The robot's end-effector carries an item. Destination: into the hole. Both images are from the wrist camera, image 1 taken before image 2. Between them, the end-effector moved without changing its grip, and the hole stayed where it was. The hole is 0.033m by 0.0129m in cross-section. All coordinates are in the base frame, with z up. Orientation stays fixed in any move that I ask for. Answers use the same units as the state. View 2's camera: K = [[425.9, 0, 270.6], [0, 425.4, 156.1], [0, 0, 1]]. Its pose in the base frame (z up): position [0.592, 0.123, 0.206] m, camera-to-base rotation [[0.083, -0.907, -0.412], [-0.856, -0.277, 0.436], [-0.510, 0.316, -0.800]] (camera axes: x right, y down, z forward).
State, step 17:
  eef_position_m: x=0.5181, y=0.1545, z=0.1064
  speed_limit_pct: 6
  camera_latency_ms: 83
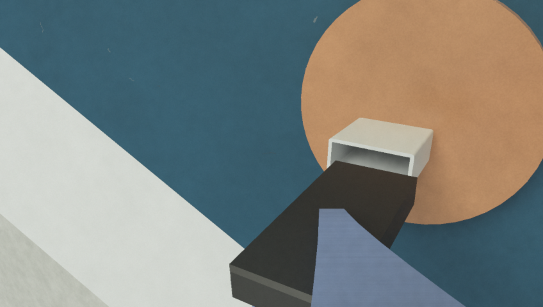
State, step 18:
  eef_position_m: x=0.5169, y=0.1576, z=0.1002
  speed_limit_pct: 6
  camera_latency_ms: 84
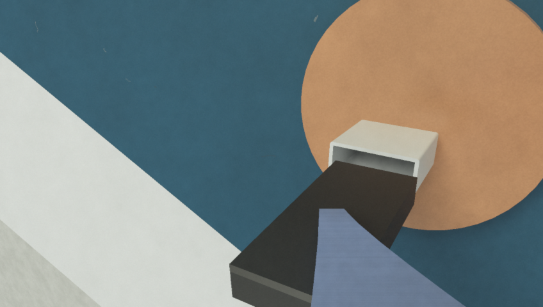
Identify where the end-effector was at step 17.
x=0.5181, y=0.1545, z=0.1064
